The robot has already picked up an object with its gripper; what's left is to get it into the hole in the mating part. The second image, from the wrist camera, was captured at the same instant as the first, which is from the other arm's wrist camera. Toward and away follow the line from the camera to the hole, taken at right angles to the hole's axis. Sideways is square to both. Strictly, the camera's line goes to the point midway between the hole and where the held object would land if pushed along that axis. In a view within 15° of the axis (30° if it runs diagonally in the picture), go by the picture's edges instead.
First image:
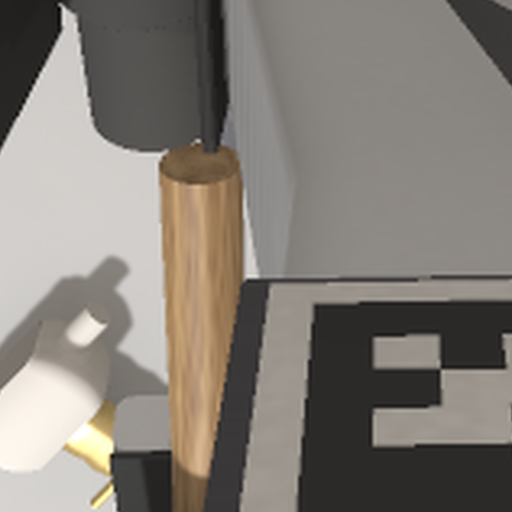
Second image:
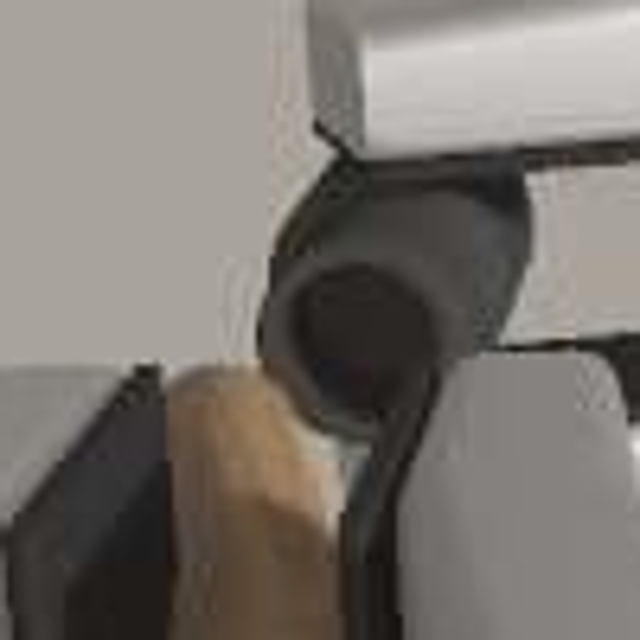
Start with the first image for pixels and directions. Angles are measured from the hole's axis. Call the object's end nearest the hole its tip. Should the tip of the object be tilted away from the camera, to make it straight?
No
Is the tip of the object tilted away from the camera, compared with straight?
Yes
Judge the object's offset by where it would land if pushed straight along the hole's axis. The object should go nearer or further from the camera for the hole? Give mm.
Nearer, 6 mm.
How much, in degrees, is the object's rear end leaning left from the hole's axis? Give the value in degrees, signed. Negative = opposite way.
4
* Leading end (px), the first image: (200, 163)
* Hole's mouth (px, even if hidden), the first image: (158, 111)
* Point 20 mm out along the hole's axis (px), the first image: (178, 267)
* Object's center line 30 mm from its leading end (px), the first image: (208, 411)
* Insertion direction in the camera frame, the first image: [-0.01, -0.82, -0.57]
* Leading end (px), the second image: (221, 437)
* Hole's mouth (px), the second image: (359, 344)
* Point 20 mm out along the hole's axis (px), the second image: (313, 427)
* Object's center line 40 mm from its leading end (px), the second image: (263, 620)
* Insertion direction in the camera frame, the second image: [0.02, -0.34, 0.94]
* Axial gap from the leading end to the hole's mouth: 12 mm
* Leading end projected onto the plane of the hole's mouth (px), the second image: (254, 386)
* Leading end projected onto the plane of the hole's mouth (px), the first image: (190, 67)
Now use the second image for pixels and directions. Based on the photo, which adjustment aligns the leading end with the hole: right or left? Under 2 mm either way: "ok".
Right
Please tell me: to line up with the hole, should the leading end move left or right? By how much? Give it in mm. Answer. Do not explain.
Right, 4 mm
